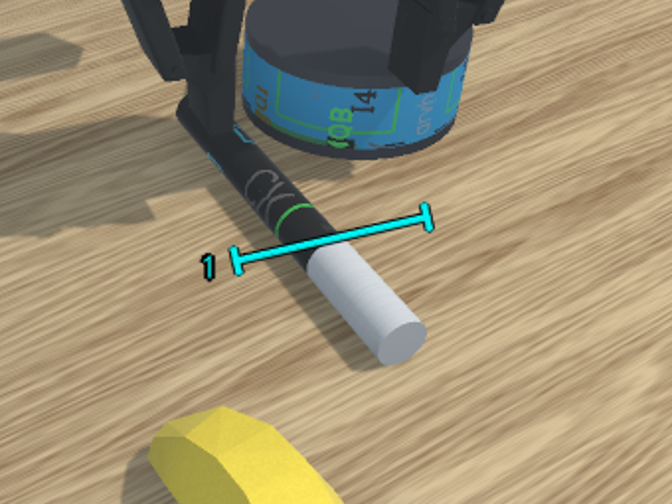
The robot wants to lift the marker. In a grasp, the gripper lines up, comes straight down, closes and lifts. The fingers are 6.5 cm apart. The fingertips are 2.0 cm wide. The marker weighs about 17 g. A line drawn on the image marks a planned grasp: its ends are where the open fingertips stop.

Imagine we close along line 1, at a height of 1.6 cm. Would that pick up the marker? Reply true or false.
false
